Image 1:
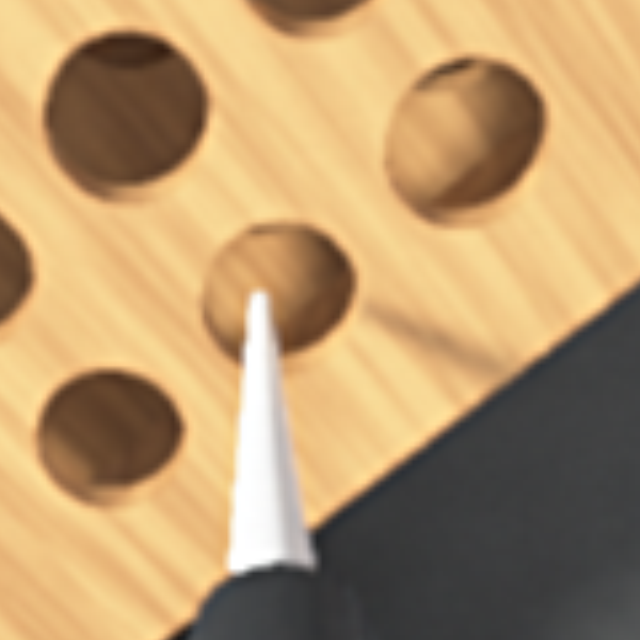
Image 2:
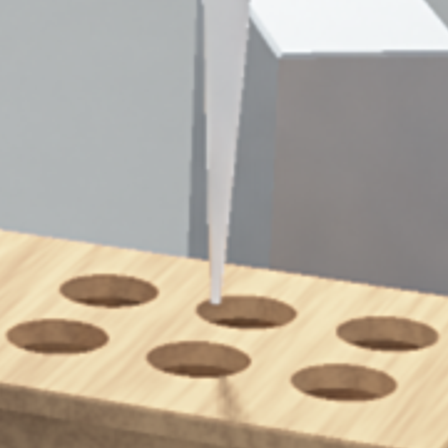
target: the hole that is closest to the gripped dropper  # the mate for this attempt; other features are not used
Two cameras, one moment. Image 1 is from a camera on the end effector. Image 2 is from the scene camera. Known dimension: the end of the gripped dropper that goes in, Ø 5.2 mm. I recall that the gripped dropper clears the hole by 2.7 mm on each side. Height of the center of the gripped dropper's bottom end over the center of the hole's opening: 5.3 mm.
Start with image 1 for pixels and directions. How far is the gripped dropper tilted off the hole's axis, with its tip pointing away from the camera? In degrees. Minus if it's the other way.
1

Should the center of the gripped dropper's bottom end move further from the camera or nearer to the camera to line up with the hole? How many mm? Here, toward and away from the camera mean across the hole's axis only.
further, 2.9 mm
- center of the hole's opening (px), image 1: (280, 300)
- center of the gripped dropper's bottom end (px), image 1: (260, 301)
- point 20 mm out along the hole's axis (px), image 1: (293, 464)
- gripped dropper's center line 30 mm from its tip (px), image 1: (272, 563)
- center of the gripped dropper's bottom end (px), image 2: (215, 301)
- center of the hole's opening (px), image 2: (198, 359)
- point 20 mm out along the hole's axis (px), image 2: (205, 172)
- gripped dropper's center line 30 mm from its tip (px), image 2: (226, 17)
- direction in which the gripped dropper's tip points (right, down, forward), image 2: [-0.01, 0.96, 0.28]
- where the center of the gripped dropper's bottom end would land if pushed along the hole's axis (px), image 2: (213, 350)
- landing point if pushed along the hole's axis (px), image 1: (257, 260)
